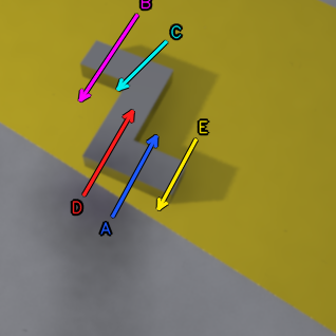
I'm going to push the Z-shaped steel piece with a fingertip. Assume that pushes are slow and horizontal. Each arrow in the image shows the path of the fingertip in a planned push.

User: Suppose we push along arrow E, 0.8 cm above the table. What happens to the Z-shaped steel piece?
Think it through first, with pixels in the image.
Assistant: The push goes from [195, 139] to [158, 208].
In the image, it goes mostly down.
The center of mass is at [130, 116].
The push's line passes right of the center of mass.
Pushing down, right of the center of mass, turns it clockwise.
Answer: It slides, and turns clockwise by about 25° (seen from above).
